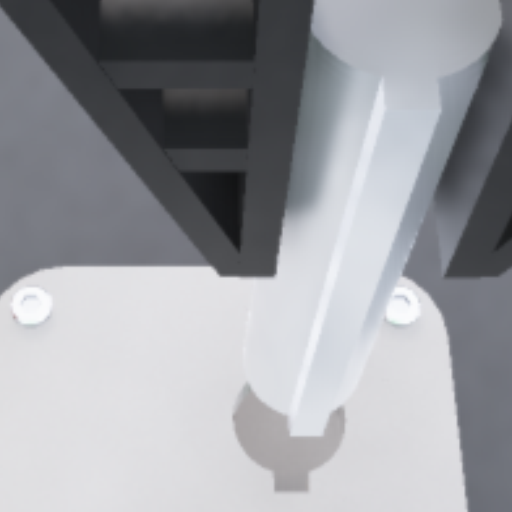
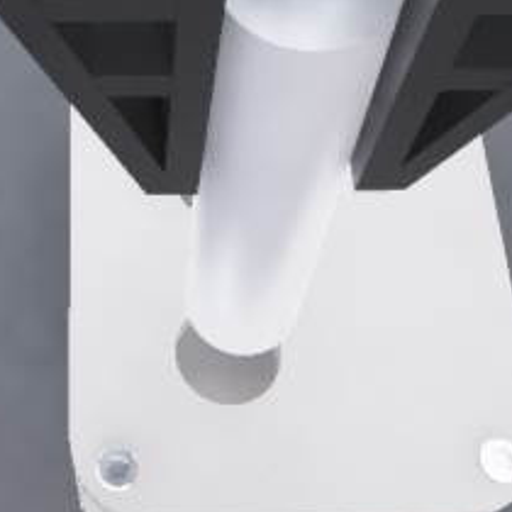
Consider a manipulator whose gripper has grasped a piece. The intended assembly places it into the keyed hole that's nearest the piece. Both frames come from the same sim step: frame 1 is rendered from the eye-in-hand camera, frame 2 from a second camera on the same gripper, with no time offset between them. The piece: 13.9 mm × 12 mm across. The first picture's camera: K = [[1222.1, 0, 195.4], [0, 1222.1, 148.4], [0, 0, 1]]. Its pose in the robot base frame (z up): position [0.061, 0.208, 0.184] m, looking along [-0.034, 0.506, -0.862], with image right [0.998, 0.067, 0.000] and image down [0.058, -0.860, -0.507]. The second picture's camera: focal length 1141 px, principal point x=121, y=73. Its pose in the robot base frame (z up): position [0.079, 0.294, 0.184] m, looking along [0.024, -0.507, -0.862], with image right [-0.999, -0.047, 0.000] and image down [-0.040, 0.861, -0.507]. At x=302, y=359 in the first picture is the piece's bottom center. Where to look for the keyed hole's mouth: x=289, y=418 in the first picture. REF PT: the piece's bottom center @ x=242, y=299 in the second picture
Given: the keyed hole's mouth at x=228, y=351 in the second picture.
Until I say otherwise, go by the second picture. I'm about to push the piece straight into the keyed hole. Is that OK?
Yes. It's lined up and straight, so push it straight in.
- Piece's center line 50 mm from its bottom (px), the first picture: x=375, y=88
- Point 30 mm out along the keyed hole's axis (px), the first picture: x=310, y=316
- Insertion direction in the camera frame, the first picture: [0.00, 0.51, 0.86]
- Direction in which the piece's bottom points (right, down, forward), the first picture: [-0.02, 0.50, 0.86]
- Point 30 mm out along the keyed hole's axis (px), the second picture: x=253, y=260
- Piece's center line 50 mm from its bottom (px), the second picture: x=291, y=52
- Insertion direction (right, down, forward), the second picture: [0.00, 0.51, 0.86]
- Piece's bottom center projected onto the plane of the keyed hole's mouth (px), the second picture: x=227, y=351
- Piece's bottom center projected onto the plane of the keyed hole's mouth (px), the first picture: x=289, y=418
